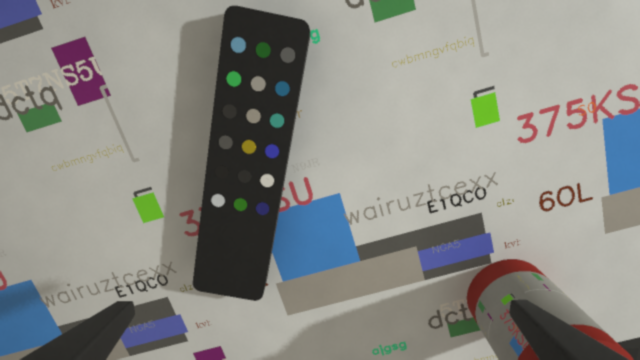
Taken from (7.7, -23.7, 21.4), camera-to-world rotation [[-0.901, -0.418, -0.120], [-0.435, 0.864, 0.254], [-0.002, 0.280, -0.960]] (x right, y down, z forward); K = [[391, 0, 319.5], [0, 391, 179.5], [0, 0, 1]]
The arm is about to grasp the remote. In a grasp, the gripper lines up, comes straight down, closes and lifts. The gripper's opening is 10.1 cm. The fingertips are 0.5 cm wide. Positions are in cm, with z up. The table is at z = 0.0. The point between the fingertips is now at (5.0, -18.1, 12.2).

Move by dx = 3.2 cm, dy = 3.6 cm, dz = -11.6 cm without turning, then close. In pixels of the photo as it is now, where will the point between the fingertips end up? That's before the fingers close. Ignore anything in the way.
(243, 213)

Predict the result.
It's held firmly, and lifts cleanly.

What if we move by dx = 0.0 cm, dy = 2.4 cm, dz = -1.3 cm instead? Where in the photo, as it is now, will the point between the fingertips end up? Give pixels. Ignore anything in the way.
(288, 342)

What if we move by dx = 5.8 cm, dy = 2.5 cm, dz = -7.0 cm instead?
(176, 207)
